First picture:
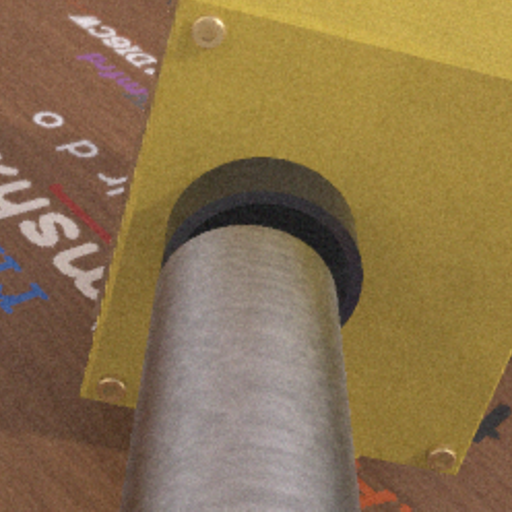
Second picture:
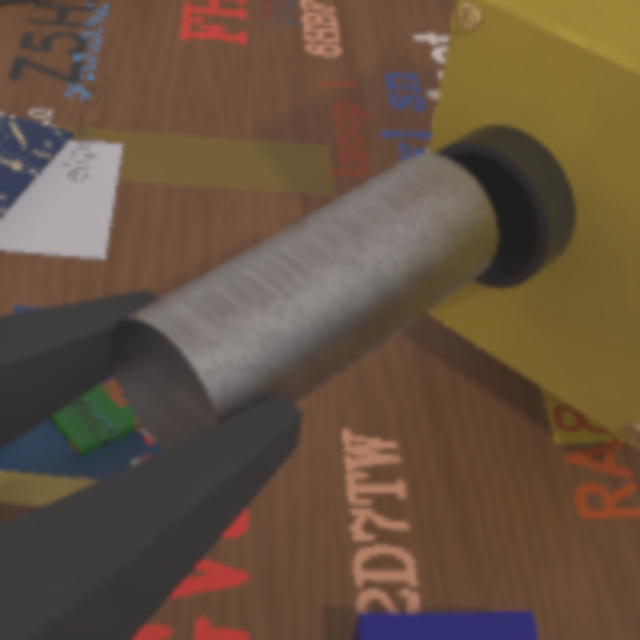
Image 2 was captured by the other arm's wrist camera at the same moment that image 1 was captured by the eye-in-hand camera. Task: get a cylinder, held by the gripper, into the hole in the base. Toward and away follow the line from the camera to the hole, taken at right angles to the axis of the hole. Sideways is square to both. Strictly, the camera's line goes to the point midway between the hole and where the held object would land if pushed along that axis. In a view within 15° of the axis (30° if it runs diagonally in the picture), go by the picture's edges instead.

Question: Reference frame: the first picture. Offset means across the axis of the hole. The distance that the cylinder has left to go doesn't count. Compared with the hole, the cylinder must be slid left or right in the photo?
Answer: Right

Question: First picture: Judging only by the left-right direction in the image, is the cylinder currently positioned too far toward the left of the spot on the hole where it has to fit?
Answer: Yes

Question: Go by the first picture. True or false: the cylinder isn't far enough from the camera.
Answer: True

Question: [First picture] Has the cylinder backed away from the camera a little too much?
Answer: No

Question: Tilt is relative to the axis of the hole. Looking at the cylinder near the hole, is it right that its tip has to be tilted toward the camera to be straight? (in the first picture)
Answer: No

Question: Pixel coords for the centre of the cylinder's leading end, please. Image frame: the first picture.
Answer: [245, 301]

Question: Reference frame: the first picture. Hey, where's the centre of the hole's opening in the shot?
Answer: [261, 279]

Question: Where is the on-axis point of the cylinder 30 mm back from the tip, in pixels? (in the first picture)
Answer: [241, 461]

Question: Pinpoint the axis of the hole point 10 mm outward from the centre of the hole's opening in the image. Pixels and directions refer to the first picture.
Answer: [262, 318]

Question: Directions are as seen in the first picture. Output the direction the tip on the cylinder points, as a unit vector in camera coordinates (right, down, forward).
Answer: [0.01, -0.38, 0.92]

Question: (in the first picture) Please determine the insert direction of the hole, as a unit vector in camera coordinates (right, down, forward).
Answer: [0.00, -0.36, 0.93]

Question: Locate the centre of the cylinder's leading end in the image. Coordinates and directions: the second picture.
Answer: [441, 217]

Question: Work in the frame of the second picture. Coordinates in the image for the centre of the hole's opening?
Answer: [481, 216]

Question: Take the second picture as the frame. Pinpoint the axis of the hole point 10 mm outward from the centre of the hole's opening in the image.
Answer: [453, 235]

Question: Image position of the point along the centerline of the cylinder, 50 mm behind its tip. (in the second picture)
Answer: [270, 327]

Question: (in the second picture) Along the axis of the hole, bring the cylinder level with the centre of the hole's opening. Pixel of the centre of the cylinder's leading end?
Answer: [471, 198]

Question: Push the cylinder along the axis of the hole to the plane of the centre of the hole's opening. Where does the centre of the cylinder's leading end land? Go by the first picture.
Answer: [246, 261]
